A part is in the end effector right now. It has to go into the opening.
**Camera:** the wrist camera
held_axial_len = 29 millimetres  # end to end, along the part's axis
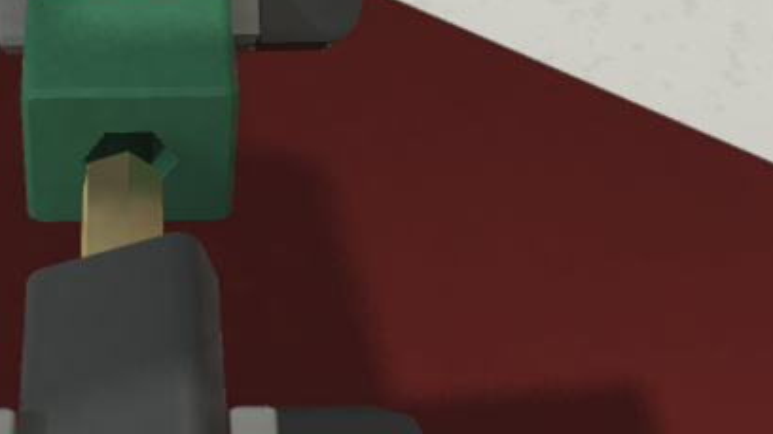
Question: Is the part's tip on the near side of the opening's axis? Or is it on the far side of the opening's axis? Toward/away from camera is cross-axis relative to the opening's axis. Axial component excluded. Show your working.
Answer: Tip at (121, 180), opening at (130, 161)
Gap along the axis ≈ 5.0 mm
Pushed straight in, it lands at (120, 112)
Its miss has a component of 48.4 px to the near side
Scale that way ≈ 11.68 px/mm
Offset = 48.4 / 11.68 = 4.1 mm
=> Near side
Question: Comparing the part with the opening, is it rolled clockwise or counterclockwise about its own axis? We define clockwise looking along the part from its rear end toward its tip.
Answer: Counterclockwise
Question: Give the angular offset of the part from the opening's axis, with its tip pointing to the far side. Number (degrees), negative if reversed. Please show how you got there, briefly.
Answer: If it were straight, the part would be seen about 50° from end-on
It's seen about 44° from end-on
Its rear end leans 50 - 44 = 6° to the near side, so its tip points to the far side
=> 6
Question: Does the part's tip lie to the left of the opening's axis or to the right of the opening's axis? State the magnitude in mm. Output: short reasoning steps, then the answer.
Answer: Tip at (121, 180), opening at (130, 161)
Gap along the axis ≈ 5.0 mm
Pushed straight in, it lands at (120, 112)
Its miss has a component of 8.4 px left
Scale that way ≈ 17.28 px/mm
Offset = 8.4 / 17.28 = 0.5 mm
=> 0.5 mm left
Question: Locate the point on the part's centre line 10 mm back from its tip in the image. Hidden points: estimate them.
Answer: (122, 321)
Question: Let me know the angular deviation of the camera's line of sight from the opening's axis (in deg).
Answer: 49
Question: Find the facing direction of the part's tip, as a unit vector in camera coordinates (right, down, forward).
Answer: [-0.02, -0.55, 0.83]
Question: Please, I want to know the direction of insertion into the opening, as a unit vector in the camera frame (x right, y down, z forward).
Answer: [-0.02, -0.64, 0.77]
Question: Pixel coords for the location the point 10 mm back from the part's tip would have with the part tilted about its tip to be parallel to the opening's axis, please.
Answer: (123, 335)
